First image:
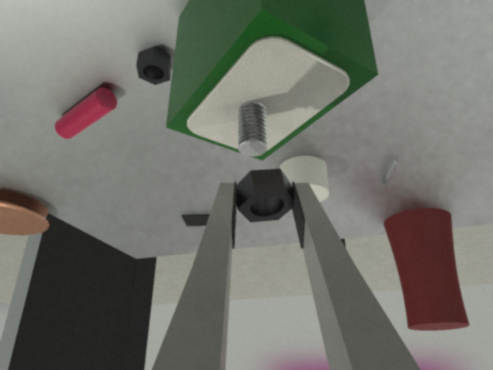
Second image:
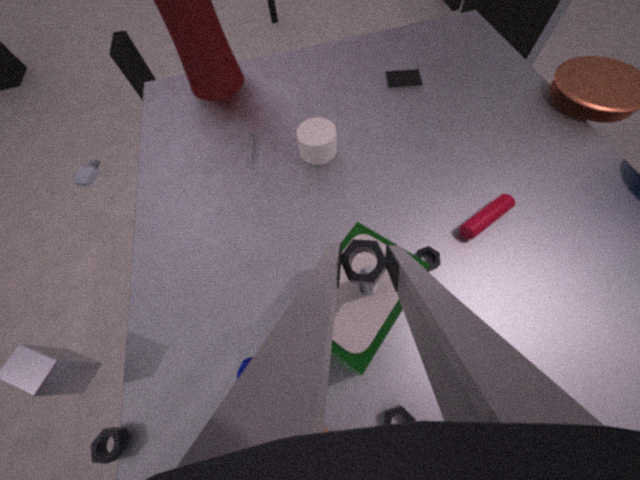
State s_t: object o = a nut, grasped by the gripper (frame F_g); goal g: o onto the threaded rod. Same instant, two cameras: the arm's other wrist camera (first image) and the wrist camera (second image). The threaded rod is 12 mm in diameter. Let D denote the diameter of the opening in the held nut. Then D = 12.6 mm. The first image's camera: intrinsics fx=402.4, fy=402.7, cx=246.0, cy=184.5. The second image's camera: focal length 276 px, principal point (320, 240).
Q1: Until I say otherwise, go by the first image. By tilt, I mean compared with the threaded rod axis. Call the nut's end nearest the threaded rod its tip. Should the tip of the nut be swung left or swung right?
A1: It should be swung right.

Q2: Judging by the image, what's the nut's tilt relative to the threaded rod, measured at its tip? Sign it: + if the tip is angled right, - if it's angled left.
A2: -9°

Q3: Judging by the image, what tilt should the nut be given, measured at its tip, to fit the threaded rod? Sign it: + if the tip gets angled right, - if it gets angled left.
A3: 9°

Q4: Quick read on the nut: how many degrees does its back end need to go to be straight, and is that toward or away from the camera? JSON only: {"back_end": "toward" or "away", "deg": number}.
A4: {"back_end": "away", "deg": 10}

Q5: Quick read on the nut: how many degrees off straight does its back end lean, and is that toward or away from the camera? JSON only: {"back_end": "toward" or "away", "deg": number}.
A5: {"back_end": "toward", "deg": 10}

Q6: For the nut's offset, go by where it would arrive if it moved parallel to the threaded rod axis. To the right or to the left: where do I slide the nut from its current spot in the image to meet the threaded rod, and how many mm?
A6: To the left, 3.8 mm

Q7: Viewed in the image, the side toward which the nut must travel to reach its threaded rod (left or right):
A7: Left

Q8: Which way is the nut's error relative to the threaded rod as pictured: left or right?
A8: Right
